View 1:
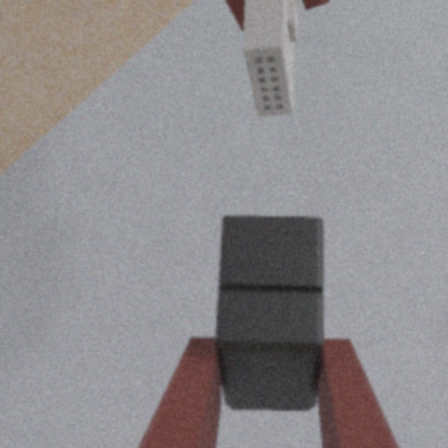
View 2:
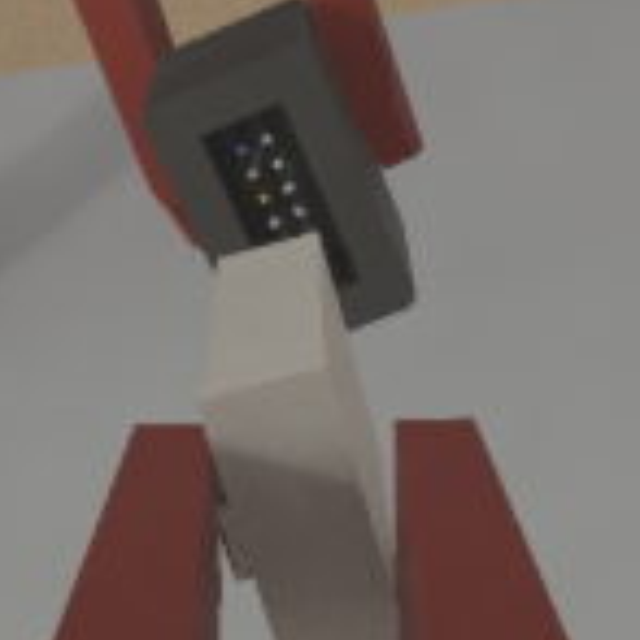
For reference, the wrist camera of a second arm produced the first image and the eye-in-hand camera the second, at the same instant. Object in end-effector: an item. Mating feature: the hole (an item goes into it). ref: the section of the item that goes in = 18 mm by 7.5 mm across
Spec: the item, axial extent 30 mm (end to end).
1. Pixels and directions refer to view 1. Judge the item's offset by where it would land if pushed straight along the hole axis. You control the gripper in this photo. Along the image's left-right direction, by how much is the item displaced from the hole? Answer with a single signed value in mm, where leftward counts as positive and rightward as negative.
+1.7 mm
